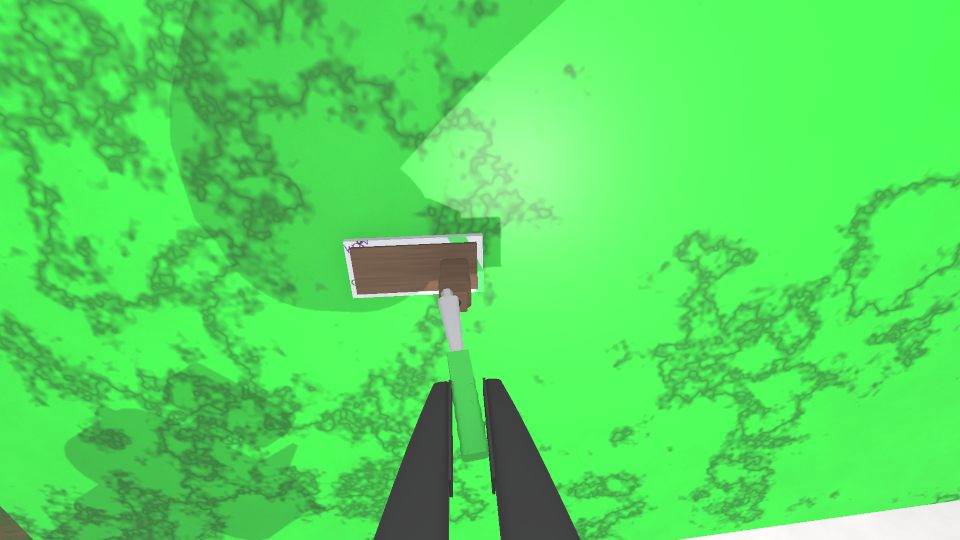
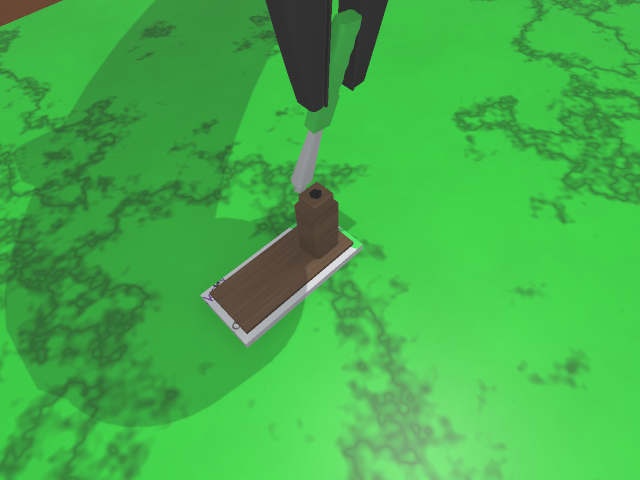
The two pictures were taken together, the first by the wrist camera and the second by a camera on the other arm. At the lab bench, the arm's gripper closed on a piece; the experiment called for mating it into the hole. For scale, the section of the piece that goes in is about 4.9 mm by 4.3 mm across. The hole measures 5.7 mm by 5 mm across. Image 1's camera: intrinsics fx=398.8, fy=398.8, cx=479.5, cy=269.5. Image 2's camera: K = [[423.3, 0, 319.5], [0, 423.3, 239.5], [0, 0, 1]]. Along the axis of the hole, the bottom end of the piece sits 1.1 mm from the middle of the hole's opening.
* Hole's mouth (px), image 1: (455, 303)
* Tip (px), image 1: (446, 292)
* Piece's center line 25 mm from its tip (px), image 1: (454, 335)
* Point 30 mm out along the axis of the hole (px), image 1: (455, 343)
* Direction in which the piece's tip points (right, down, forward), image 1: [-0.18, -0.61, 0.77]
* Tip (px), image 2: (299, 188)
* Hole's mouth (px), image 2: (315, 194)
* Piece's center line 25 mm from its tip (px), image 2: (311, 145)
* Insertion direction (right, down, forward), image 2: [0.03, 0.59, 0.81]
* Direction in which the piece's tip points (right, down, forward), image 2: [-0.21, 0.50, 0.84]
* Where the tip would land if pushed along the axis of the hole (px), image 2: (299, 190)
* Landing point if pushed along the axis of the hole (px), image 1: (446, 291)

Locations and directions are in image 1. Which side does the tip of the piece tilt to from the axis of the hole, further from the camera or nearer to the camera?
Nearer

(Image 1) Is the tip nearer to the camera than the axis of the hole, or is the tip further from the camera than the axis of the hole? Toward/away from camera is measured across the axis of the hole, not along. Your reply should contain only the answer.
Nearer

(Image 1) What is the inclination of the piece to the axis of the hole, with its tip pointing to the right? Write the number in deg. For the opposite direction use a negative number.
-7.5

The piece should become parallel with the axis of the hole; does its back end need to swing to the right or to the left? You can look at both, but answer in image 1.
Left

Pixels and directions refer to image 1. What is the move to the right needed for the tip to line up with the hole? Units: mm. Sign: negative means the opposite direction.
+3.7
